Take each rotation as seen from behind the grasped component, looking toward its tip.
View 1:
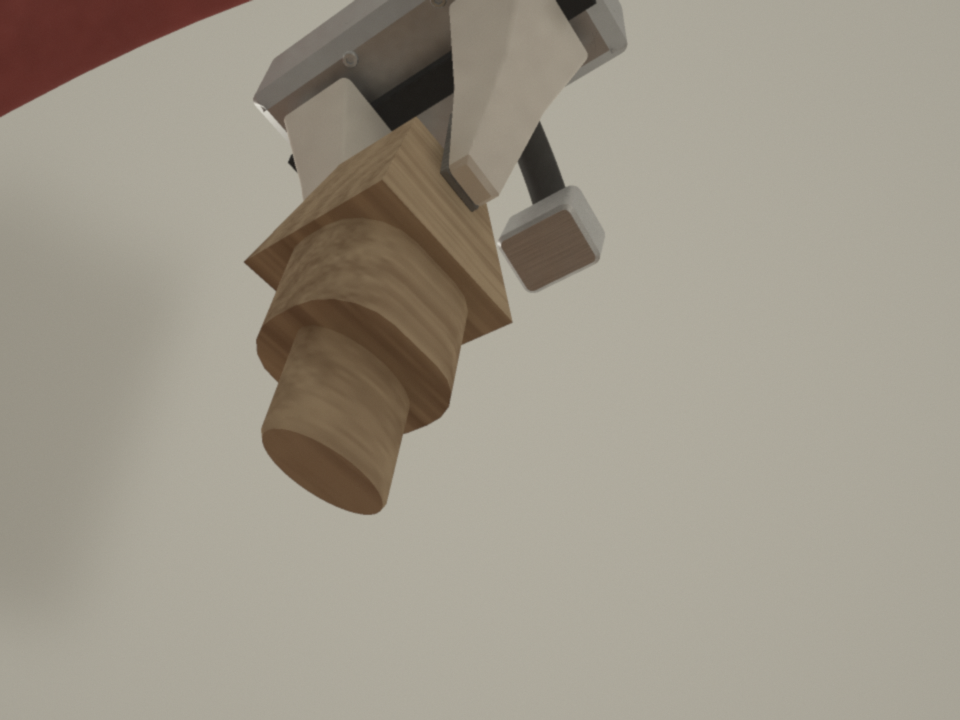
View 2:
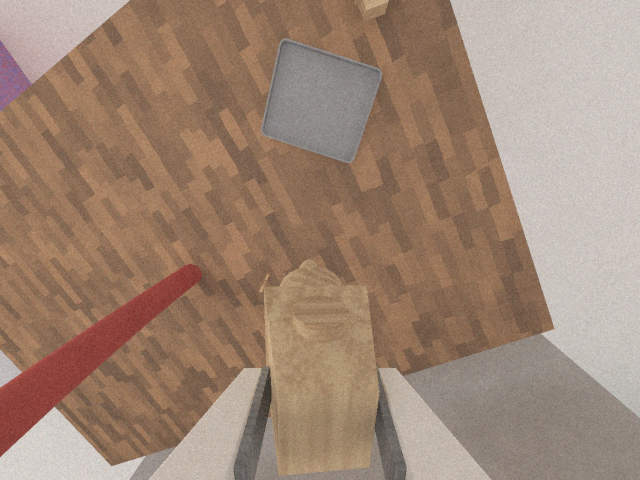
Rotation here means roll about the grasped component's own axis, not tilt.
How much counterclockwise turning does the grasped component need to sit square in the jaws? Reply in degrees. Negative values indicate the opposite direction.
2.1
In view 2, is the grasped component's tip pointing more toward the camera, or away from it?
Away
